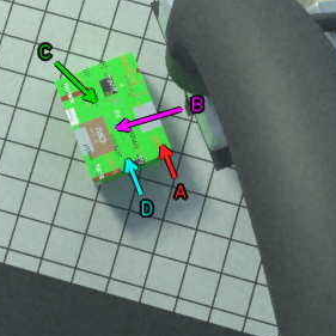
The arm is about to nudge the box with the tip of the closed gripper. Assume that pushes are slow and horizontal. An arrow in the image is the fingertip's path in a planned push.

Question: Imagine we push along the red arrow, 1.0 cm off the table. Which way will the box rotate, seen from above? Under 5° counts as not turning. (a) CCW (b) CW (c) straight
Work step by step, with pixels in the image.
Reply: The push goes from [174, 176] to [162, 146].
In the image, it goes mostly up.
The center of mass is at [113, 119].
The push's line passes right of the center of mass.
Pushing up, right of the center of mass, turns it counterclockwise.
Answer: a
